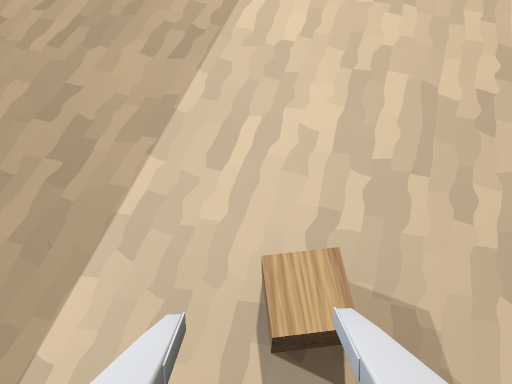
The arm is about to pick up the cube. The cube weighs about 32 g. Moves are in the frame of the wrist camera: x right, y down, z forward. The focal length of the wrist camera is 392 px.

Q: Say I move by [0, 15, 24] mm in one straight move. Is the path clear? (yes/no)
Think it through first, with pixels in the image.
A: Path of the gripper's tip: [259, 318] to [260, 336]
Height above the table: 83 mm to 55 mm
Nothing is in the way.
Answer: yes

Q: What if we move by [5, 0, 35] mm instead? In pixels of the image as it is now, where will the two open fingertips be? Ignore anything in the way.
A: [213, 293] and [329, 289]

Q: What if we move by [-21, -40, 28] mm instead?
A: [145, 197] and [266, 192]

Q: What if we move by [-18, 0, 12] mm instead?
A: [140, 310] and [276, 305]

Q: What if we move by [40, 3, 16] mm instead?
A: [302, 314] and [434, 310]
